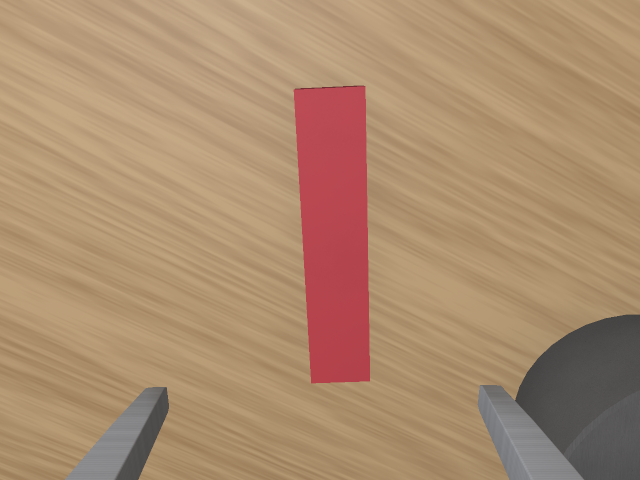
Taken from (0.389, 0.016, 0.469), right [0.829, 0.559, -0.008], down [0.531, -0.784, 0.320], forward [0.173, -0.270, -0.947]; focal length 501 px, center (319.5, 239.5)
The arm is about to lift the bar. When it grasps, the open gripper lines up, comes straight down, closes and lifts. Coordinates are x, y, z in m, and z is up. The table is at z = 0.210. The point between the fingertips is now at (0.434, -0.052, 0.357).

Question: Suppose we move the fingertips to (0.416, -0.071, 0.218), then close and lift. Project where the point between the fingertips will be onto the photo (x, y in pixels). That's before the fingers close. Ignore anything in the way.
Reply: (274, 245)

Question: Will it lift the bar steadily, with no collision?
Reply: No.
